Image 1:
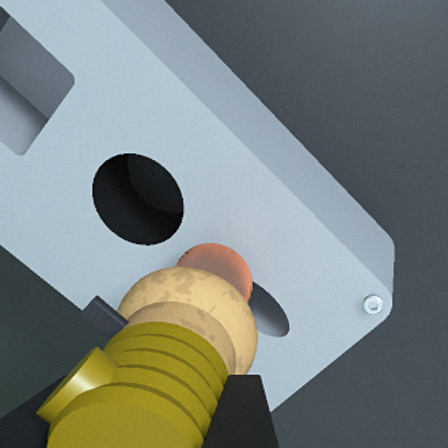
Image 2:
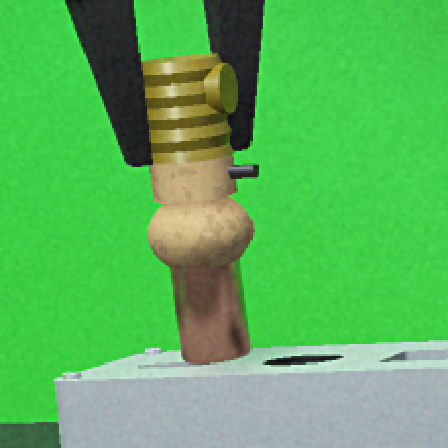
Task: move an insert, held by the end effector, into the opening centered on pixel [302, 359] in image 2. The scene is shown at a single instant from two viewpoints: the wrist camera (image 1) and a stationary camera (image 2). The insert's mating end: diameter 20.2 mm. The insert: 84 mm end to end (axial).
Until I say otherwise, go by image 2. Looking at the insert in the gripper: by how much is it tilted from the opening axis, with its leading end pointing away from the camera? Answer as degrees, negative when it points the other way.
6
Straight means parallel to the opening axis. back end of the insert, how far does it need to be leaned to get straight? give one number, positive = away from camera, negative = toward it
+6°
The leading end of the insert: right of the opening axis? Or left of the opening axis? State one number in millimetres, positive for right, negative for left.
-24.0
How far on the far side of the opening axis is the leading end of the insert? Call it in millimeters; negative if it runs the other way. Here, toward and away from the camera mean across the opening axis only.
10.8
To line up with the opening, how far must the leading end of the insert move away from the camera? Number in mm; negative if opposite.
-10.8
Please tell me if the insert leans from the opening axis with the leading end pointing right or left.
Right
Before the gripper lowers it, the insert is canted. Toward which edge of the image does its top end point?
Left
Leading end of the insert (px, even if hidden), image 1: (214, 280)
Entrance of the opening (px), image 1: (138, 201)
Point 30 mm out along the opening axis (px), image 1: (90, 246)
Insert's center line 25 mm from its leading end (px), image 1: (196, 317)
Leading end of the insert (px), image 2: (217, 355)
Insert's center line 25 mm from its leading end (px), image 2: (205, 269)
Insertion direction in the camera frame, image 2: [0.07, 0.98, 0.16]
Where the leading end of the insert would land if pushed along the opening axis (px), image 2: (217, 362)
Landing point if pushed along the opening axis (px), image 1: (216, 277)
